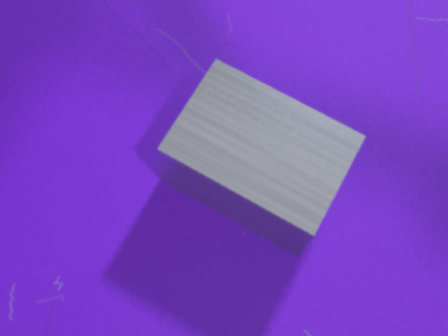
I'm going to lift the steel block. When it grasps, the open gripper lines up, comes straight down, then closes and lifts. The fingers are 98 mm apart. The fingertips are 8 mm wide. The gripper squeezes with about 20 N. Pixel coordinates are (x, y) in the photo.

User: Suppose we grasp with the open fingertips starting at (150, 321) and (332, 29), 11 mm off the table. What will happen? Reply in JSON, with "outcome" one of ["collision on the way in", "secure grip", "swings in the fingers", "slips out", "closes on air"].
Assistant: {"outcome": "secure grip"}
